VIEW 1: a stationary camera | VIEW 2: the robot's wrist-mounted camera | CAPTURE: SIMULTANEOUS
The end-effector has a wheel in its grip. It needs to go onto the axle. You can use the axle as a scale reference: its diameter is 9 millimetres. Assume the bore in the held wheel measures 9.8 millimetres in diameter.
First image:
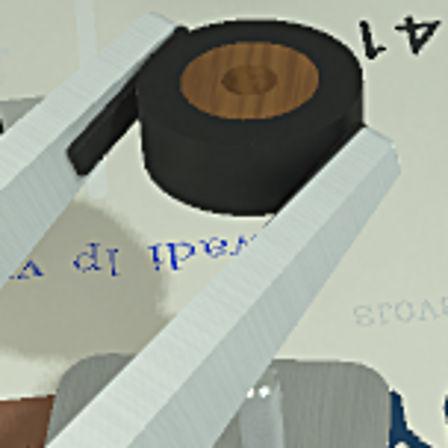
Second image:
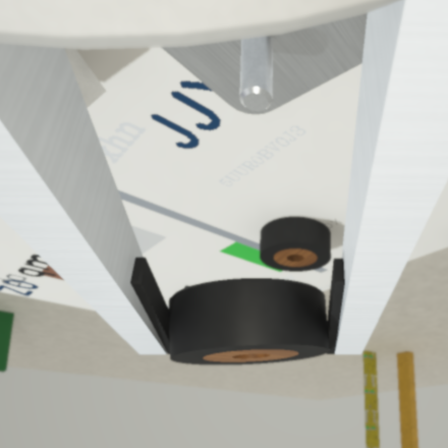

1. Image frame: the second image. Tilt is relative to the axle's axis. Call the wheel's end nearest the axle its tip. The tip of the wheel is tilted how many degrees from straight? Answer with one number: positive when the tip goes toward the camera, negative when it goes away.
+5.1°
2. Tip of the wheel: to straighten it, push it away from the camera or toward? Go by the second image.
Away
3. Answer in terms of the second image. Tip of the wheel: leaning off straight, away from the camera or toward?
Toward
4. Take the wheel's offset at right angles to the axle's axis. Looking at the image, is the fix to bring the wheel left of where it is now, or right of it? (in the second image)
The fix is to bring it right.
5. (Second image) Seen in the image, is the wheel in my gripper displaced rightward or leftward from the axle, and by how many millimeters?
Leftward, 0.7 mm
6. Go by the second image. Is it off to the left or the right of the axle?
left
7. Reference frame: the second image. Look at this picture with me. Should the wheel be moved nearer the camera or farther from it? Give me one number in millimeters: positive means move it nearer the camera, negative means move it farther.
+3.6 mm
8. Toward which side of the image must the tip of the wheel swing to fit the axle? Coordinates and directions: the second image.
Right
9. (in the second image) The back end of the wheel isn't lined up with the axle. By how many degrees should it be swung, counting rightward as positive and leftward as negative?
-4.2°
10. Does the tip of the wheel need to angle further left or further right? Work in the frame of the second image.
Further right
